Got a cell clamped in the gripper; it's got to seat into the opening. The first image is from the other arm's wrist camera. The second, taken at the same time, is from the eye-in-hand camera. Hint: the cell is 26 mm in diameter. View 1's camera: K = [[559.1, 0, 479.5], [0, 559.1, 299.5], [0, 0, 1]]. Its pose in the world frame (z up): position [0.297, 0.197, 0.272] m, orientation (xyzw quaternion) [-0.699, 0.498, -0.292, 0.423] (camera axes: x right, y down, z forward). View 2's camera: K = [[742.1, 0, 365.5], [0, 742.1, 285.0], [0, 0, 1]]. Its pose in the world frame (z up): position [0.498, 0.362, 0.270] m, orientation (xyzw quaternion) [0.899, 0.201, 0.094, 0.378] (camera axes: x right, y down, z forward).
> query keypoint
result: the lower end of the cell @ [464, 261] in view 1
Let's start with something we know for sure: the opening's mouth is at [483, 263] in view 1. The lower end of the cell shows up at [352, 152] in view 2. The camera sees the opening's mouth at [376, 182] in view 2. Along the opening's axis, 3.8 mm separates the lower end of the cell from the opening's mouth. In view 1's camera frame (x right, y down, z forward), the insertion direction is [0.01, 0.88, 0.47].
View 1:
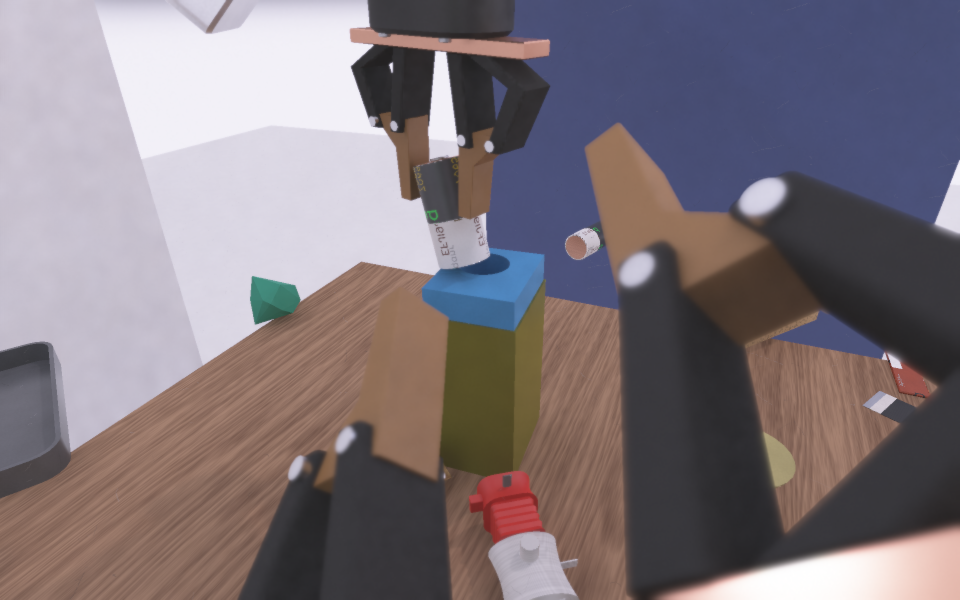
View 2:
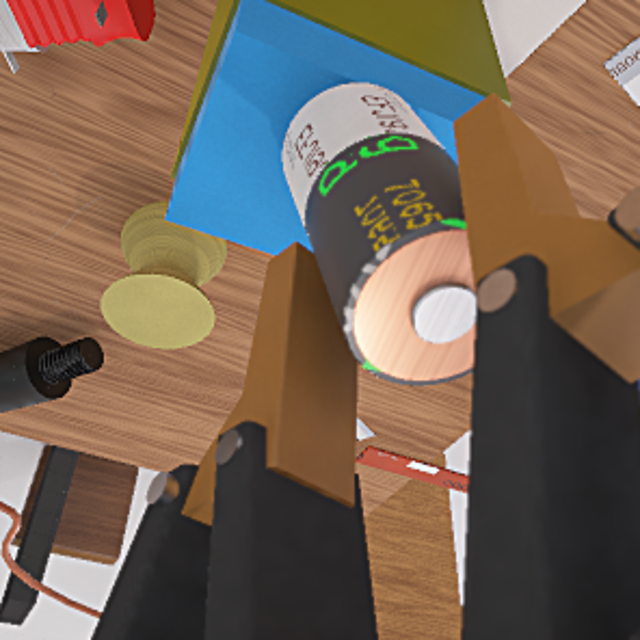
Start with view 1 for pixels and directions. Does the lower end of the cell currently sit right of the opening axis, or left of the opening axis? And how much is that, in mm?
9.5 mm left
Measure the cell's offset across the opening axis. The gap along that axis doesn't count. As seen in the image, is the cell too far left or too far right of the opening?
Too far left
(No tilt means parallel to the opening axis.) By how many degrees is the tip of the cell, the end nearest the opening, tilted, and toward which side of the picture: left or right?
12° to the right
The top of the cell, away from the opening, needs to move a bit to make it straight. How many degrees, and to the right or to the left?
12° to the right
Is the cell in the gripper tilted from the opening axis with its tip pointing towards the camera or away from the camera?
Towards
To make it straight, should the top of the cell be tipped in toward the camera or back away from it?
It should be tipped 12 degrees in toward the camera.
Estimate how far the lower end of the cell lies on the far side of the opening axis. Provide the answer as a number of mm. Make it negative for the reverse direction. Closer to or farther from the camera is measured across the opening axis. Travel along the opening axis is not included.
-5.3
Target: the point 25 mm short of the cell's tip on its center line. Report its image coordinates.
[452, 211]
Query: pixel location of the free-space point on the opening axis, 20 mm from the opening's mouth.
[483, 226]
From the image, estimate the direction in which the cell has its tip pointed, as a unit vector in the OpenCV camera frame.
[0.23, 0.94, 0.27]
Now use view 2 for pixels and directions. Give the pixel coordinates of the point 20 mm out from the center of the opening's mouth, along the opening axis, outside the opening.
[379, 253]
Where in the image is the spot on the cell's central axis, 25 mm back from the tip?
[390, 217]
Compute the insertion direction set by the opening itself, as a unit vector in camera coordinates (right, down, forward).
[-0.02, -0.72, 0.70]
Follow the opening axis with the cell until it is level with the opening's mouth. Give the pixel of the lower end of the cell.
[352, 140]
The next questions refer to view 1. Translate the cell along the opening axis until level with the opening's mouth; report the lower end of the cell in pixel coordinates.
[464, 268]
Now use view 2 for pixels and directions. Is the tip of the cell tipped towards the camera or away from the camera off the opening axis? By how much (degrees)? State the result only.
11° away
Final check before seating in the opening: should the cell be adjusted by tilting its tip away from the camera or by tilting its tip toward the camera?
It should be adjusted by tilting its tip 11° toward the camera.
